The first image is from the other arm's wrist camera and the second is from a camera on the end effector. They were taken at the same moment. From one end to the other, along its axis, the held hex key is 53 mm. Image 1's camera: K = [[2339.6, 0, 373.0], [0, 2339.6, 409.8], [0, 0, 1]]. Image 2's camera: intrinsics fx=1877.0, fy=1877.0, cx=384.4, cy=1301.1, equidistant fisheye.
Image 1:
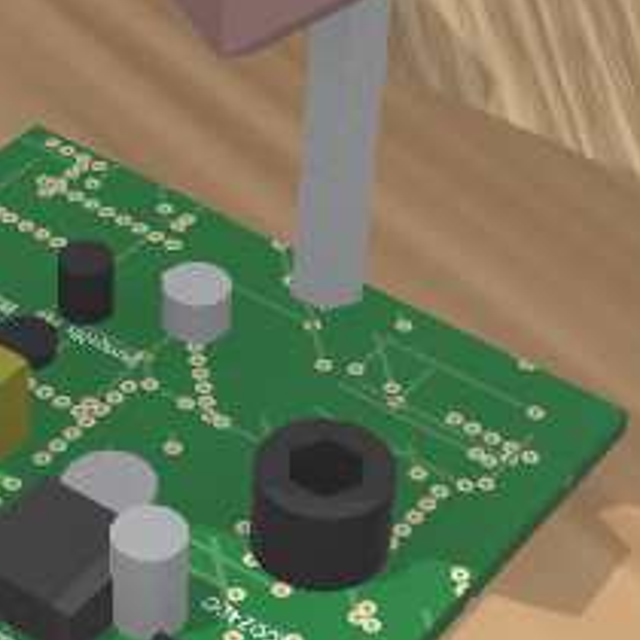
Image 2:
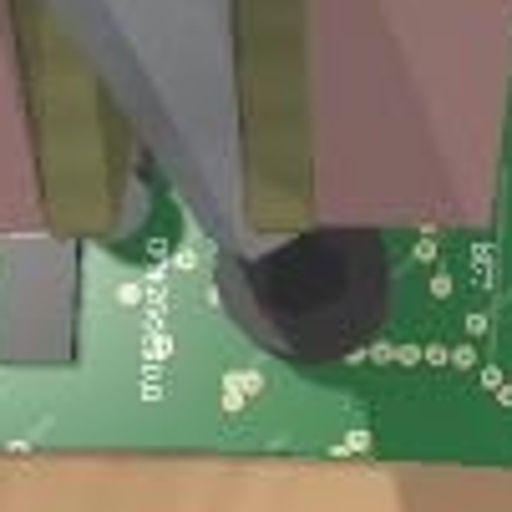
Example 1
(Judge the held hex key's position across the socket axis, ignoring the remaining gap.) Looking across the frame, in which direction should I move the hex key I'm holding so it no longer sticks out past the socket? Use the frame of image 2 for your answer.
To the right.

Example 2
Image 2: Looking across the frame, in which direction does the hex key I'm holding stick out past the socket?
To the left.

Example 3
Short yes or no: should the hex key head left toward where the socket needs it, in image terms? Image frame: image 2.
No

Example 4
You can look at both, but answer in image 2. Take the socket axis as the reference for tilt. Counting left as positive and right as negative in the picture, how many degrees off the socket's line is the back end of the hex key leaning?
-1.9°

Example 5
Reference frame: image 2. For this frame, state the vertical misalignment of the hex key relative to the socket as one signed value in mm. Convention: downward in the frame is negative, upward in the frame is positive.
+0.7 mm
